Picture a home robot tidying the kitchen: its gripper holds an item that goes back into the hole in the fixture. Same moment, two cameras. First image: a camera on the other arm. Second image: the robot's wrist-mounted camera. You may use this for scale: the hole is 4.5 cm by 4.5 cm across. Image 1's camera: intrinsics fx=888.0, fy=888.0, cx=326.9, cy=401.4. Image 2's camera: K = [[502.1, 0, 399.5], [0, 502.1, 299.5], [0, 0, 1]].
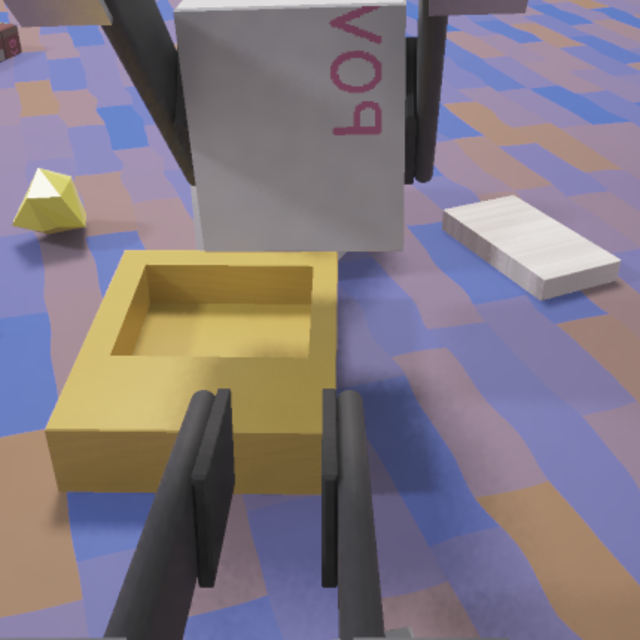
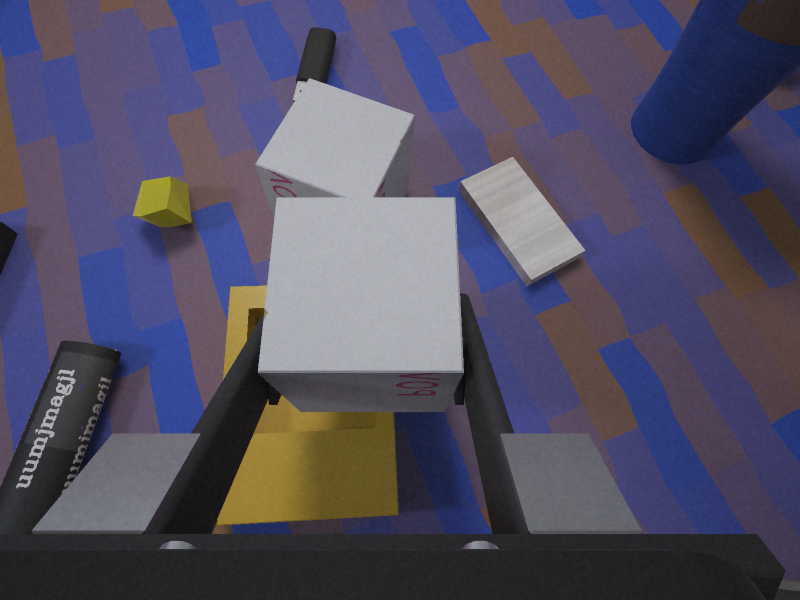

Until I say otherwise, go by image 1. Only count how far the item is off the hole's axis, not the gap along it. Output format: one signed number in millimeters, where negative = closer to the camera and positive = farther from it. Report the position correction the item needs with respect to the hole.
2.3

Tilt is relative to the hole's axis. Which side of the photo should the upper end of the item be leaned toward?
The right.

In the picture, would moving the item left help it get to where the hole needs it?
Yes

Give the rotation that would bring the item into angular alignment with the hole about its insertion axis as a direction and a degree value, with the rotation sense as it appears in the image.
anticlockwise 3 deg

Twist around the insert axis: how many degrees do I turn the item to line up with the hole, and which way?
3°, counterclockwise

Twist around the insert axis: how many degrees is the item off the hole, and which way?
3°, clockwise
